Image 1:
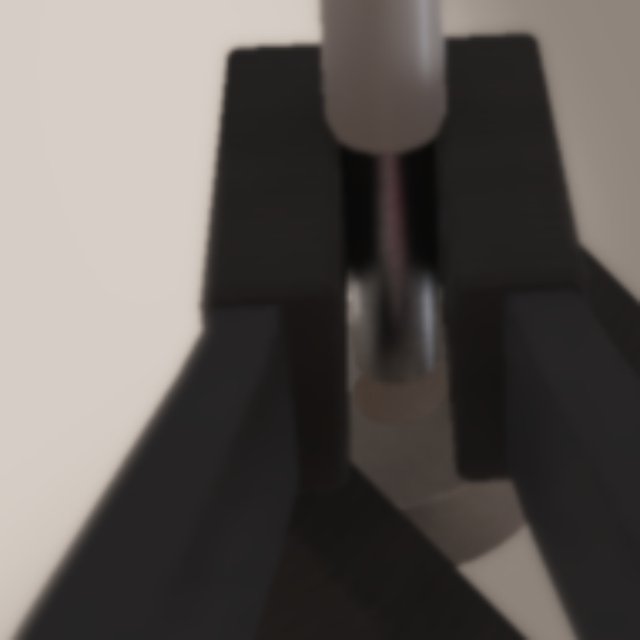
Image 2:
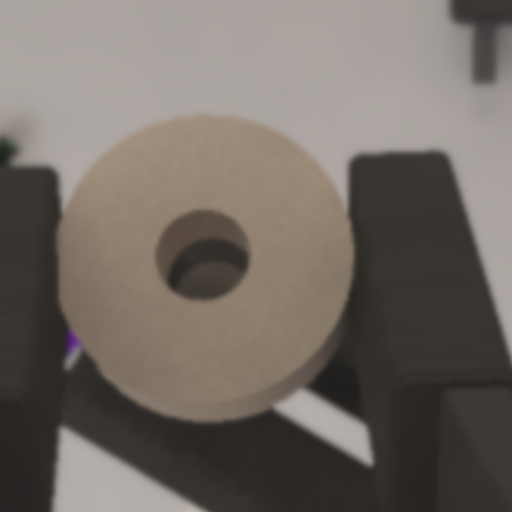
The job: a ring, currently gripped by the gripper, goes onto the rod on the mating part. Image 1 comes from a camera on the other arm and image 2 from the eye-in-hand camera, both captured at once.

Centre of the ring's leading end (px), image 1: (399, 388)
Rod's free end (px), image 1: (397, 352)
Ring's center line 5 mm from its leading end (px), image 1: (410, 434)
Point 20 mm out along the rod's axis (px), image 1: (405, 536)
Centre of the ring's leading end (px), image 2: (212, 281)
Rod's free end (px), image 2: (215, 299)
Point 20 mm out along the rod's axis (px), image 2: (213, 201)
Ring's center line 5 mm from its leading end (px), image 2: (206, 264)
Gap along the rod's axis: 0.0039 m
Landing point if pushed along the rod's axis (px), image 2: (212, 298)
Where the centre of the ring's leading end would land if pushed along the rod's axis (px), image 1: (398, 350)

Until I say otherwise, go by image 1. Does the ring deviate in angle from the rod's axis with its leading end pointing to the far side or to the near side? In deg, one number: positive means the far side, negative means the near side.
-1

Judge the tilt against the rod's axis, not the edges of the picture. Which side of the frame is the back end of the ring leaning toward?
Right

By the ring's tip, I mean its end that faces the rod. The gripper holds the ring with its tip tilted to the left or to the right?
The tip is tilted to the left.

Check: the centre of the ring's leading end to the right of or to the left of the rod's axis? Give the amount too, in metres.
0.0001 m right

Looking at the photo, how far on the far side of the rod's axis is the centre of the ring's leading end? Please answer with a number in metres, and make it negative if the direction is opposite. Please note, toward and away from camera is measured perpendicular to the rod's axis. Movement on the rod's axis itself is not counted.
0.0002

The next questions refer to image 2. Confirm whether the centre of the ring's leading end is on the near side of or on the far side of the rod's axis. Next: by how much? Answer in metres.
0.0000 m
